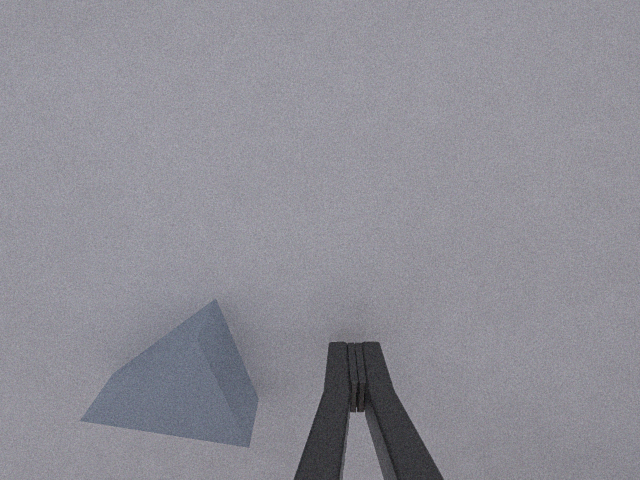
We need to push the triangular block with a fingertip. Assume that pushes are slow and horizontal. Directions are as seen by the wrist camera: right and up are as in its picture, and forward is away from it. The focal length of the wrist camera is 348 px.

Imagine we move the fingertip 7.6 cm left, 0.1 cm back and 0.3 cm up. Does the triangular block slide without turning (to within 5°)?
No
